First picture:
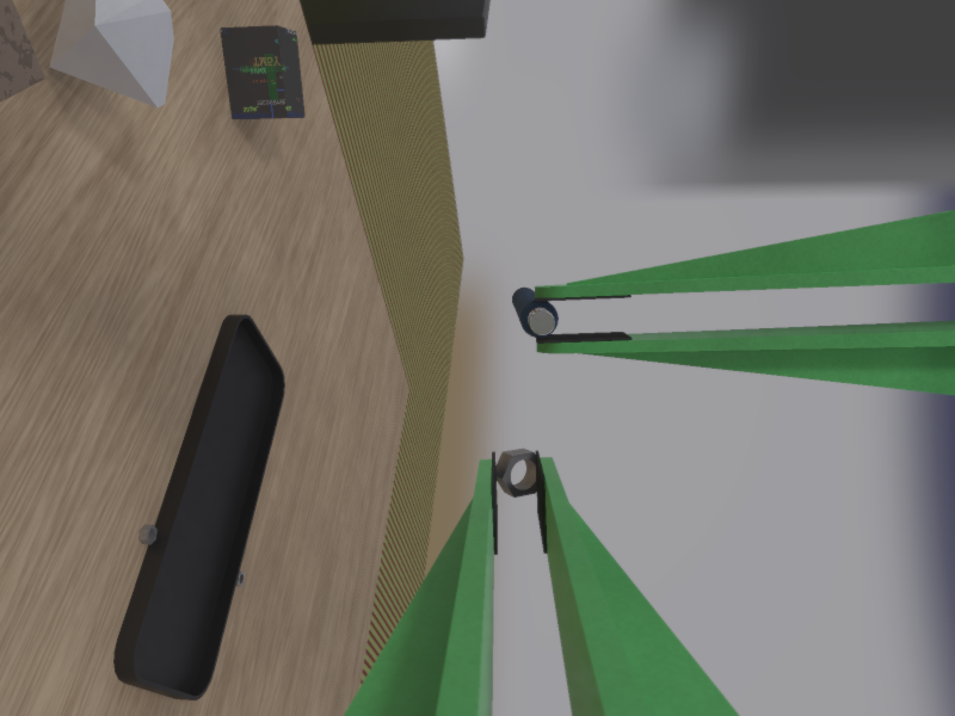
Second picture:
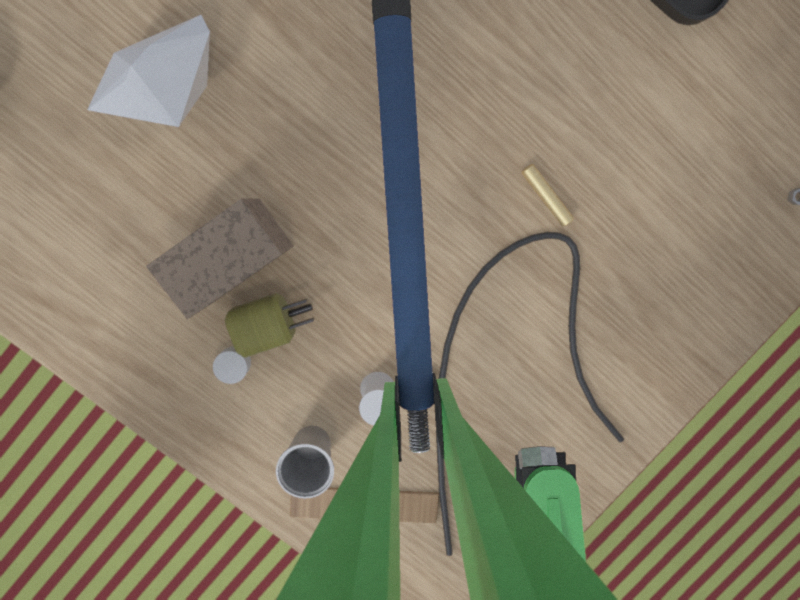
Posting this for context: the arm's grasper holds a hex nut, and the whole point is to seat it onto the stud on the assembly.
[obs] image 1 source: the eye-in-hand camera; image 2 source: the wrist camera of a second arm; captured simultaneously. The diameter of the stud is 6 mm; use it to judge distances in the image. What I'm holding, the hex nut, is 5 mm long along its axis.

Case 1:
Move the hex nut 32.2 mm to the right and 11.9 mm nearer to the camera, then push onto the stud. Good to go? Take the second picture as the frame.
Not yet. That move goes the wrong way. Swing the hex nut's rear end 27.6° further from the camera, pivoting on its leading end. Shift the hex nut 32.2 mm to the left and 11.9 mm nearer to the camera. Then push it straight on.
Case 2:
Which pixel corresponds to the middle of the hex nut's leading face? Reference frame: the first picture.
[513, 470]
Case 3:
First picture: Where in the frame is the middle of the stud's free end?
[542, 323]
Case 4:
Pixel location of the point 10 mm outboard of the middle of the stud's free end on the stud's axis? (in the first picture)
[545, 326]
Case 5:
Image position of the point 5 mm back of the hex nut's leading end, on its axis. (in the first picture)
[524, 474]
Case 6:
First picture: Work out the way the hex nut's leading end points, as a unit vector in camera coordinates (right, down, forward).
[-0.44, -0.07, 0.90]
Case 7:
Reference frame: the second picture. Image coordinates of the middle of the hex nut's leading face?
[536, 448]
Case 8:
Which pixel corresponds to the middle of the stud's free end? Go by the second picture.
[419, 449]
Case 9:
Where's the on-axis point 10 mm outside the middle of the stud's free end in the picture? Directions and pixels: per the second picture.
[422, 485]
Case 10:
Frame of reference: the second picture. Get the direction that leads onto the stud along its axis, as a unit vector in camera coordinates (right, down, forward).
[-0.07, -0.99, -0.09]
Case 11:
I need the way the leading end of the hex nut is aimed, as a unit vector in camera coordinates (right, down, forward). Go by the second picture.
[-0.03, -0.92, 0.38]
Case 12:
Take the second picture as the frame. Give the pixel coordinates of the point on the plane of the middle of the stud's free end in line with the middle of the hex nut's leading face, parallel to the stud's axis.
[535, 432]
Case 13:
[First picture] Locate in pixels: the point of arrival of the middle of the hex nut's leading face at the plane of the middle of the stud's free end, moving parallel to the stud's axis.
[512, 464]
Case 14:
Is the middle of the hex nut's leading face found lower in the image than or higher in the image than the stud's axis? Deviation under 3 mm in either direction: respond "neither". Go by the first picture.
lower
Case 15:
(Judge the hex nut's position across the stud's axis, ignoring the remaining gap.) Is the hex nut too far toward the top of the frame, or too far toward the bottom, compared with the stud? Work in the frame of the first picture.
Too far toward the bottom
